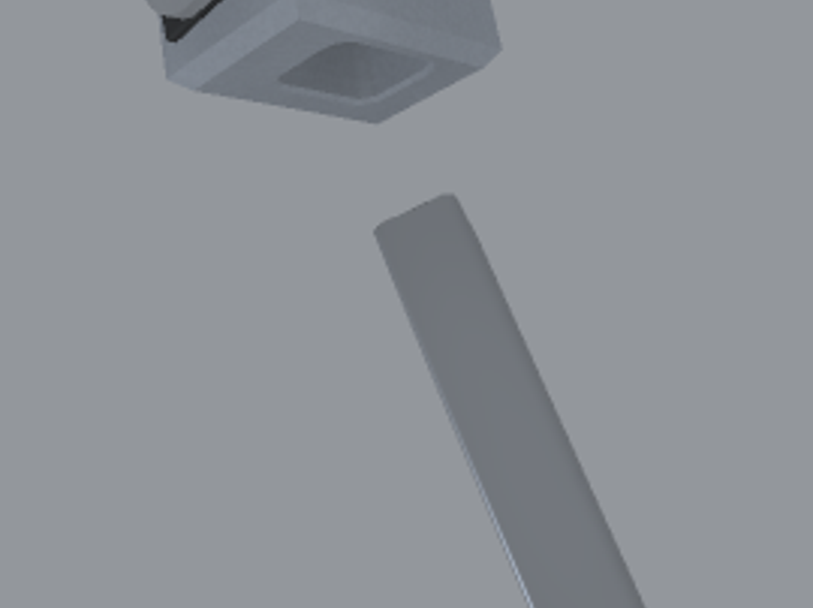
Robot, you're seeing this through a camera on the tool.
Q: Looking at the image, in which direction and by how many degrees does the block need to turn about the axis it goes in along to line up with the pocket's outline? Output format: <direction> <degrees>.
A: counterclockwise 31
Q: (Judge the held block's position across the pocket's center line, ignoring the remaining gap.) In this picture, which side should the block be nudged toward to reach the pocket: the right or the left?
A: It should be nudged toward the left.
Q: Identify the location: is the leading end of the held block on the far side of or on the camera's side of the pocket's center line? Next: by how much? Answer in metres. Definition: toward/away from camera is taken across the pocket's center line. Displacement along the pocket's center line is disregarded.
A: 0.0072 m to the far side
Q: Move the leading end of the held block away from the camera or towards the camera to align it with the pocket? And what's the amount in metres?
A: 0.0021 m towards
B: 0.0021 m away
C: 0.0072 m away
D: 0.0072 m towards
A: D
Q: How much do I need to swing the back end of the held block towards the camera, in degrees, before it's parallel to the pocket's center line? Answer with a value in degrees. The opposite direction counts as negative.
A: -14
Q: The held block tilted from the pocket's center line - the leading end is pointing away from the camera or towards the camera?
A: Away
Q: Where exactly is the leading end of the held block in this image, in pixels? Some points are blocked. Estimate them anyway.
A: (427, 235)
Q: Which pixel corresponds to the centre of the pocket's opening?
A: (355, 75)
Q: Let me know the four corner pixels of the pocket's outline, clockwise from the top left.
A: (269, 85), (340, 41), (438, 66), (367, 105)
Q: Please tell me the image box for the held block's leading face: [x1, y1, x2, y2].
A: [369, 189, 480, 276]
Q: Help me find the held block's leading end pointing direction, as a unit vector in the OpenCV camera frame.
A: [-0.38, -0.83, 0.40]
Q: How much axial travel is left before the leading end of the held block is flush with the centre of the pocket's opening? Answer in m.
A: 0.0213 m
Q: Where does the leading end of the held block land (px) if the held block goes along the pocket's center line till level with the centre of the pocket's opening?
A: (396, 88)
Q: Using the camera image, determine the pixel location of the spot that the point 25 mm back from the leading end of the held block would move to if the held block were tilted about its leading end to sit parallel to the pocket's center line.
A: (466, 420)
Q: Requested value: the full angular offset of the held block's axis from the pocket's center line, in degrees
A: 17
